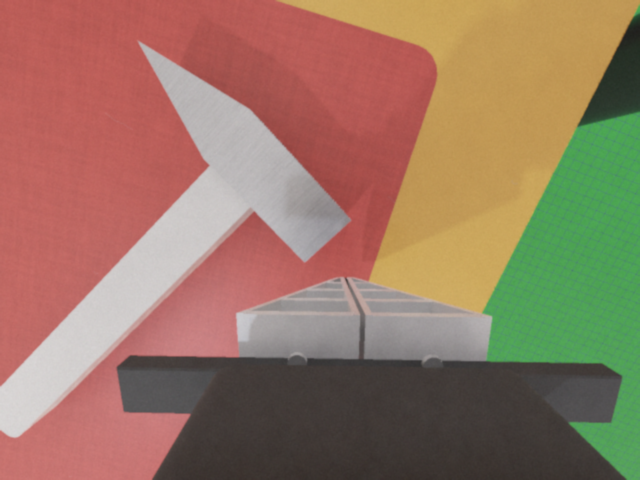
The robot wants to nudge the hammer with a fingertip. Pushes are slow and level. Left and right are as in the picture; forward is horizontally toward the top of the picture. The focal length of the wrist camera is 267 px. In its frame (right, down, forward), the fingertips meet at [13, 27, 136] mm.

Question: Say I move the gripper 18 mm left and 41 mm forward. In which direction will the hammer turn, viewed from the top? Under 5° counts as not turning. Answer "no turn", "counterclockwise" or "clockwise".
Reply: counterclockwise
